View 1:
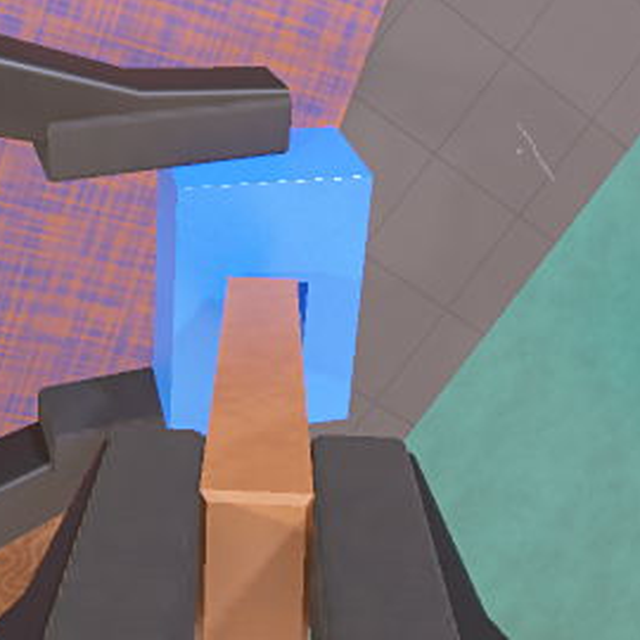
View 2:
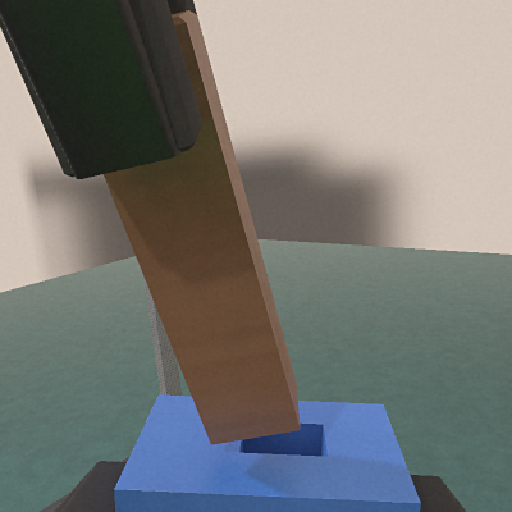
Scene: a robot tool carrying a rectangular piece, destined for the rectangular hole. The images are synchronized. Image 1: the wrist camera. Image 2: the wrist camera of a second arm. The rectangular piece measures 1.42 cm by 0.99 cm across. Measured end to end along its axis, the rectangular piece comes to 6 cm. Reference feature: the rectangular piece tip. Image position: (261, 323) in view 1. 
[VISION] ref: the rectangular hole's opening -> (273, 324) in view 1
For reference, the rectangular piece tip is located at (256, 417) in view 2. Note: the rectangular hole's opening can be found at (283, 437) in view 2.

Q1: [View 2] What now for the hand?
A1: Swing the rectangular piece's tail end 15° right and 16° away from the camera, pivoting on its tip. Move the rectangular piece 4.6 mm right and 3.7 mm away from the camera. Then push it straight in.

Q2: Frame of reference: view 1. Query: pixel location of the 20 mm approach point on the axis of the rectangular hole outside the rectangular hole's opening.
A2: (311, 412)

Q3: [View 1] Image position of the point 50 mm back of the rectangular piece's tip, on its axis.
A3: (256, 512)

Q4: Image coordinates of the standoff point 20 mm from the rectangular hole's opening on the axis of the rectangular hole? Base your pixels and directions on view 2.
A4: (288, 328)

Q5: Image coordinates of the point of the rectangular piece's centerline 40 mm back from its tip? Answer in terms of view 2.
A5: (182, 192)

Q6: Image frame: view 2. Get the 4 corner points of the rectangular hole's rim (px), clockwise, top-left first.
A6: (243, 420), (323, 424), (327, 456), (239, 452)

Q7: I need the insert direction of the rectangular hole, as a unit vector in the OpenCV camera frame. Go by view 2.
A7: [-0.03, 0.97, 0.25]

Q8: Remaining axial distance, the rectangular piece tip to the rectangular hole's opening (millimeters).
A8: 5.7 mm

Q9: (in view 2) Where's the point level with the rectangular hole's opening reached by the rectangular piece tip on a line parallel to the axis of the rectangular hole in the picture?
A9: (255, 448)

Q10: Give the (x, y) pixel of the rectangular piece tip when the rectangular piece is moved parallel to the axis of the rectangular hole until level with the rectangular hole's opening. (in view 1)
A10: (251, 301)

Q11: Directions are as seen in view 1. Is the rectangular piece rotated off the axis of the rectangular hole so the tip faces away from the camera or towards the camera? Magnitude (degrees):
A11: Away, 20°
